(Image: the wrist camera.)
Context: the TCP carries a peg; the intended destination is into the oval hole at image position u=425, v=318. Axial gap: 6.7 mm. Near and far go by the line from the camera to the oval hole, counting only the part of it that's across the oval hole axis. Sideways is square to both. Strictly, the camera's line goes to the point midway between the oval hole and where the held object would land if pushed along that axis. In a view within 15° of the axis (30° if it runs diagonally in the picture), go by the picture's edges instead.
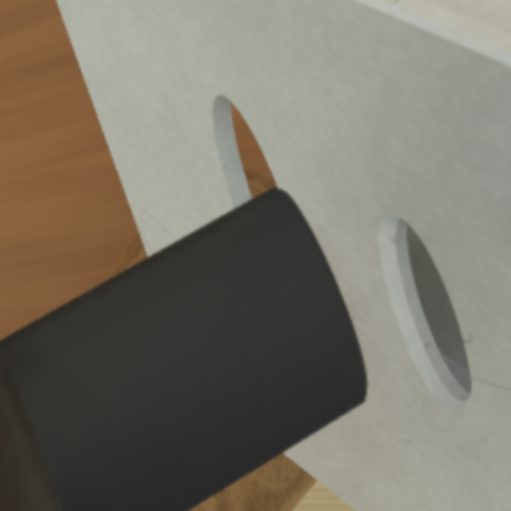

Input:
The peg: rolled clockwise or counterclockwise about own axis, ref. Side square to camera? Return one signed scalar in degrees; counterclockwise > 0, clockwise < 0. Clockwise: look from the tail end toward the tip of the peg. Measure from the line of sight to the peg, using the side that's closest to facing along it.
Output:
-25
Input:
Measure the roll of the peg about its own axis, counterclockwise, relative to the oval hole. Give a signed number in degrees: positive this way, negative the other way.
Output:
16
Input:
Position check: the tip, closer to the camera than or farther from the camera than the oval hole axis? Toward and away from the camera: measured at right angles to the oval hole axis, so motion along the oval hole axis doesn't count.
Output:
Closer
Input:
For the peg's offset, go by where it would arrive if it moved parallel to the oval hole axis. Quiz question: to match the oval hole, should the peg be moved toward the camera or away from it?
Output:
Away from it
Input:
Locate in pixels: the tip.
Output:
(324, 292)
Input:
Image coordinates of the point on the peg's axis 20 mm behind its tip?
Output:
(55, 451)
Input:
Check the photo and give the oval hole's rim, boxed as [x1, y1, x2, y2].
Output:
[386, 223, 463, 407]
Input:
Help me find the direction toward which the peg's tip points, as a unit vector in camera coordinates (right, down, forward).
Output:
[0.85, -0.43, 0.30]
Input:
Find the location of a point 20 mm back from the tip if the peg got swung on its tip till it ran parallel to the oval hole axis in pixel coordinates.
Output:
(65, 470)
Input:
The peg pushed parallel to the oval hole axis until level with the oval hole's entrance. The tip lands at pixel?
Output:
(405, 236)
